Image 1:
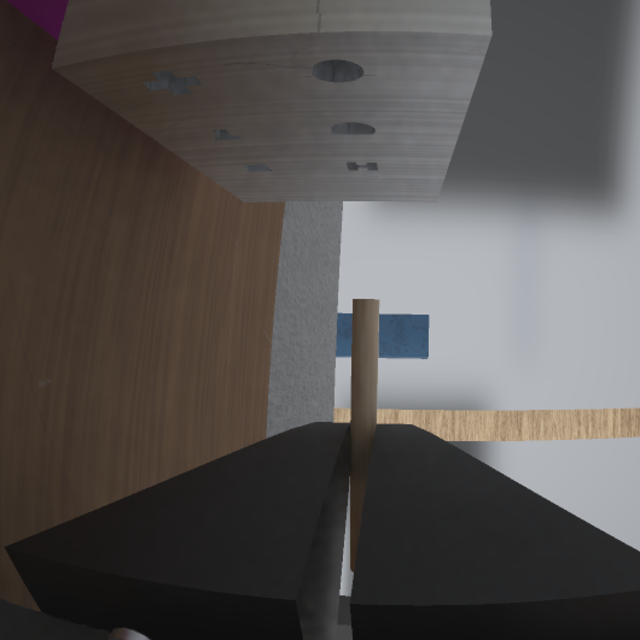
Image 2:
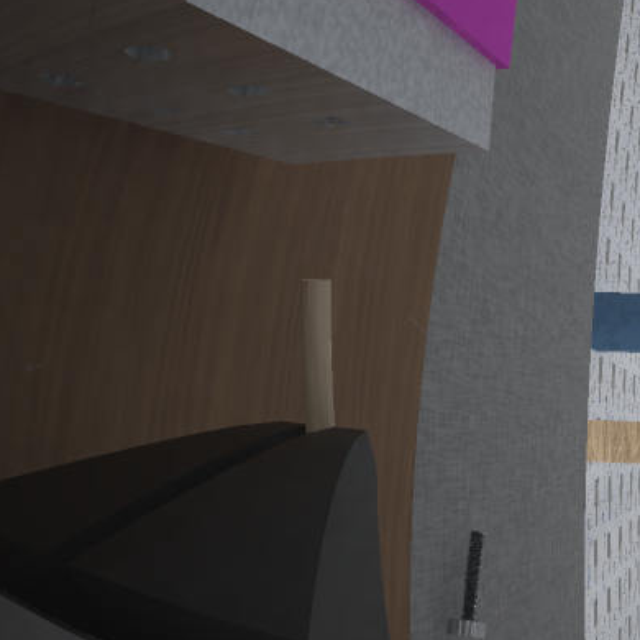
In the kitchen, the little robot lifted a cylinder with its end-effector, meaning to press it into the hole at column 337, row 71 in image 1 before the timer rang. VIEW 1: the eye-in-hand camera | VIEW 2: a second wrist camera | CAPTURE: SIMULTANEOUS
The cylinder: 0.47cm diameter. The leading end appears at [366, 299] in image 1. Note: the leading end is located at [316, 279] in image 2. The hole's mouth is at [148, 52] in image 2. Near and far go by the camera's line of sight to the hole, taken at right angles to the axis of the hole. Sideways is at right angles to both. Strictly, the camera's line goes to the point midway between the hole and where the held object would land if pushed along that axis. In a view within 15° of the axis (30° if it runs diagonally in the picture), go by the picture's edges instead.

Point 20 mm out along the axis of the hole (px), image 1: [329, 247]
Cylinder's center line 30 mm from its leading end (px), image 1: [363, 467]
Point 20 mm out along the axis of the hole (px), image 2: [128, 234]
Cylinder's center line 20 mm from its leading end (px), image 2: [319, 413]
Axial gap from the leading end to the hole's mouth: 24 mm
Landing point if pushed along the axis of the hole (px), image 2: [326, 116]
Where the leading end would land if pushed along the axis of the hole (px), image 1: [369, 161]

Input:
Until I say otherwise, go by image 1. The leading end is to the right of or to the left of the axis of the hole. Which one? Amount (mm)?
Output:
Right, 5 mm

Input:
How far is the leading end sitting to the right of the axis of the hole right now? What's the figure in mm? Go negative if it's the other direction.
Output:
5

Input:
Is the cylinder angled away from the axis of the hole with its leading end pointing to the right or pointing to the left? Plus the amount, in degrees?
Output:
0°

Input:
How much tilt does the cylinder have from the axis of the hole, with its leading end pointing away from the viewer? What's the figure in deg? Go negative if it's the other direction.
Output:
-1

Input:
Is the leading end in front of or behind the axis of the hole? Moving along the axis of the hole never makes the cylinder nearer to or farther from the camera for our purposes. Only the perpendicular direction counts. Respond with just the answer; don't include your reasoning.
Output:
Behind

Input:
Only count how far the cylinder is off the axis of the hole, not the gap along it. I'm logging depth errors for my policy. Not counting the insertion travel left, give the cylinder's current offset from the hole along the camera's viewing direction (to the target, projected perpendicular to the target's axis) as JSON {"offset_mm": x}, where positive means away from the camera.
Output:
{"offset_mm": 36}
